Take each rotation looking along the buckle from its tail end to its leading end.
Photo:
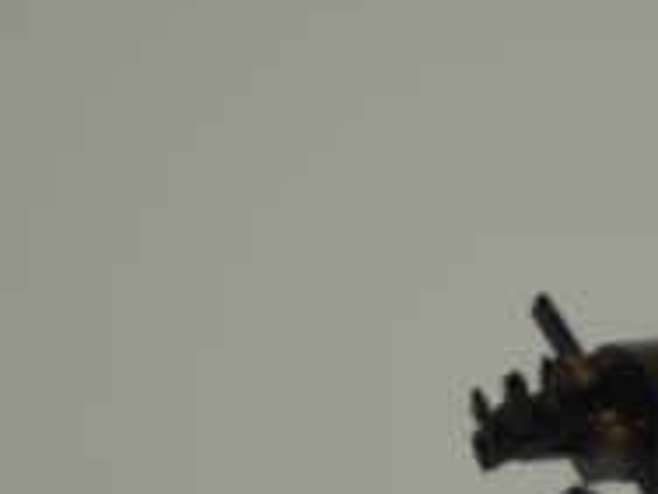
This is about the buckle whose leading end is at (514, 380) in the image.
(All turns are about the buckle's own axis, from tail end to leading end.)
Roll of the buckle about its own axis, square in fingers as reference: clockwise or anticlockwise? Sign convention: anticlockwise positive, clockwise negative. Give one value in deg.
-3
